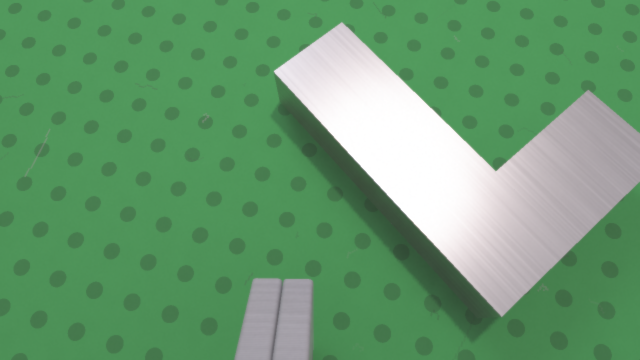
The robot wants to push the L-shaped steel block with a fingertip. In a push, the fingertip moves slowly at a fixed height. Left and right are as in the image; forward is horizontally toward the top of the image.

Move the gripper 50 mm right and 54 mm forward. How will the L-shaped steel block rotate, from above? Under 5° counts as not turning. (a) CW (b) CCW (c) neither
a

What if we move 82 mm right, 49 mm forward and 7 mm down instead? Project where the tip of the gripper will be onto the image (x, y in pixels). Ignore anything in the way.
(579, 129)

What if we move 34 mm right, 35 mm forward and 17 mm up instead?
(433, 142)

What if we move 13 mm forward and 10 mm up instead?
(282, 246)
